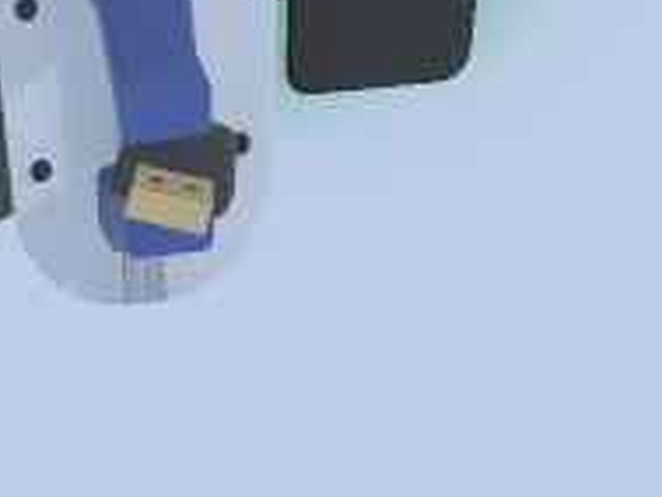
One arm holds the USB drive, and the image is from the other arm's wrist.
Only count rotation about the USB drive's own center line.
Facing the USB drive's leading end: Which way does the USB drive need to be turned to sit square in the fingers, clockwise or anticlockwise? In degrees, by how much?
18° anticlockwise
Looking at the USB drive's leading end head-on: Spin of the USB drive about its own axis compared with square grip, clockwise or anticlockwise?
Clockwise
